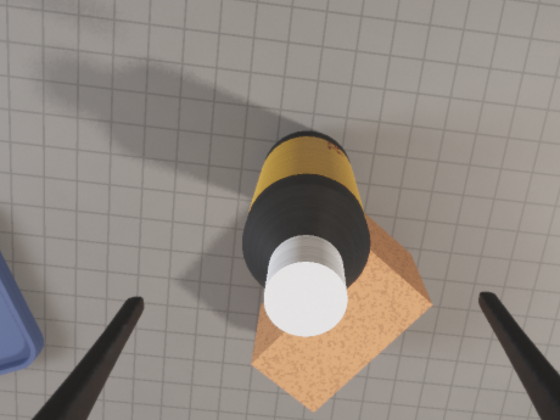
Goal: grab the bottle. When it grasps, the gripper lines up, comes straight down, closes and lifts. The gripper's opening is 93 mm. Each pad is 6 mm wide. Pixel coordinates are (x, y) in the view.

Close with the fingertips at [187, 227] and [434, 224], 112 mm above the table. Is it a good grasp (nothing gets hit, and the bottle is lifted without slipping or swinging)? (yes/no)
no
